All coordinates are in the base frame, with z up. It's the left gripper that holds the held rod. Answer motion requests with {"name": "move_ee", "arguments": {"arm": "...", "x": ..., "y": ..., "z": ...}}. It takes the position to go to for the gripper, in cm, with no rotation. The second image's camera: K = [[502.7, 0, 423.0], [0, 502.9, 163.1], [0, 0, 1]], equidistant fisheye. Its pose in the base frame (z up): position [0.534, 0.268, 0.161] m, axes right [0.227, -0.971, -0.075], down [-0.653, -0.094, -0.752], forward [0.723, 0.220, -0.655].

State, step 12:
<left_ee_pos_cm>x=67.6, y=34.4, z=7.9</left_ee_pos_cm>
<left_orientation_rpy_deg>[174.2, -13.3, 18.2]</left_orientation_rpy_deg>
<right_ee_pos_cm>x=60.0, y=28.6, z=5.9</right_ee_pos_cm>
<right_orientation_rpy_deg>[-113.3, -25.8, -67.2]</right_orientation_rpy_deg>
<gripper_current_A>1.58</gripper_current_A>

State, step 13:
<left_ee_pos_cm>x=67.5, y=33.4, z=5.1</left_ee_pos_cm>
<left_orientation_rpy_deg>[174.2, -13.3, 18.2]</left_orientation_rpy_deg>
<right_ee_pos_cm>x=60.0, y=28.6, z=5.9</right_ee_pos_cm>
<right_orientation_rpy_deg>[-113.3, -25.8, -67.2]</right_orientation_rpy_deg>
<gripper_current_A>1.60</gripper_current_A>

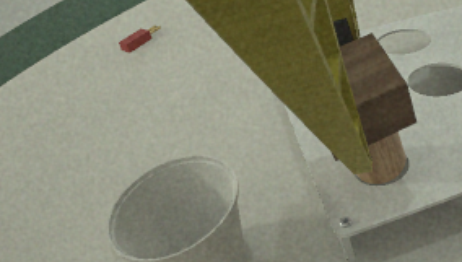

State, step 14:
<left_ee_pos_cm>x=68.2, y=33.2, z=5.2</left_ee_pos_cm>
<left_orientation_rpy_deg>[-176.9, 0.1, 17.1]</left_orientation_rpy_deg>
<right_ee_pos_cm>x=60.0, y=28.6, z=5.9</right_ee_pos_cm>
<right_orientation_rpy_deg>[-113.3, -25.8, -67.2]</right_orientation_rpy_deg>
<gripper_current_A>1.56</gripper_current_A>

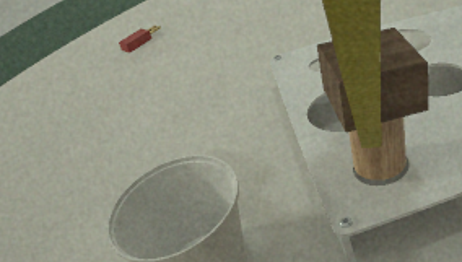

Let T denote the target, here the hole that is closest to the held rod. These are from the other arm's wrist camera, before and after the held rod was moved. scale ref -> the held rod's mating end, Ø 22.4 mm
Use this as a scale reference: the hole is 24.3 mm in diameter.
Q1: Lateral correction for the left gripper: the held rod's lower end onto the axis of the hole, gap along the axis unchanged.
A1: {"name": "move_ee", "arguments": {"arm": "left", "x": 68.3, "y": 33.2, "z": 5.2}}

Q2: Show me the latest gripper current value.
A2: 1.56 A
